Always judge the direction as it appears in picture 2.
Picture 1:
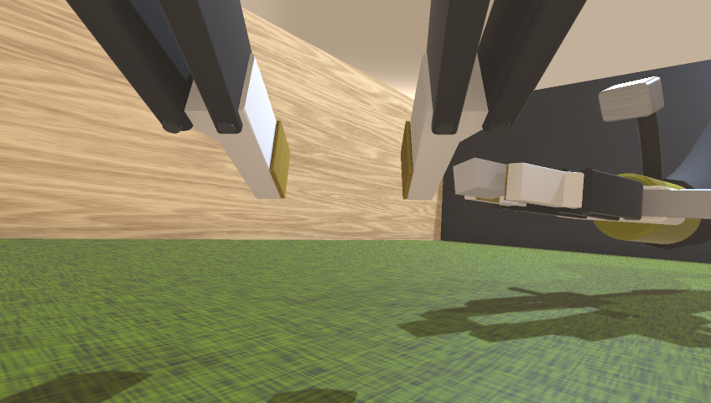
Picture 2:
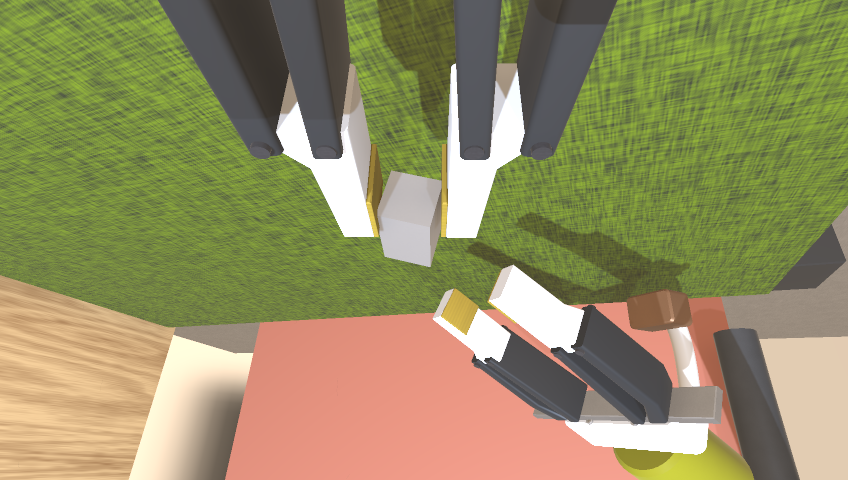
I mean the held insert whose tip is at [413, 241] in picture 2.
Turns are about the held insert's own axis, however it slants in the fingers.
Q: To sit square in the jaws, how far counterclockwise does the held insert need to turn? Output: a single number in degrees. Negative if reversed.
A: +14

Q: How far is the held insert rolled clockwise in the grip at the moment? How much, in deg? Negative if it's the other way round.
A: +14

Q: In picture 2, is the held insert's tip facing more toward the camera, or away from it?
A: away
